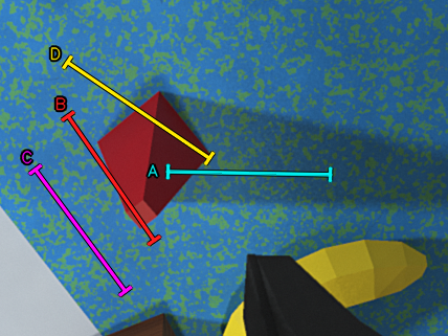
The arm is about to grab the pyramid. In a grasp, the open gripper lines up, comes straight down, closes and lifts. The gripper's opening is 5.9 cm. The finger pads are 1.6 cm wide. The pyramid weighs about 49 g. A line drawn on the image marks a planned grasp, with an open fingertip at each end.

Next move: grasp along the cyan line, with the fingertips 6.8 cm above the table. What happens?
A finger hits the pyramid on the way in.
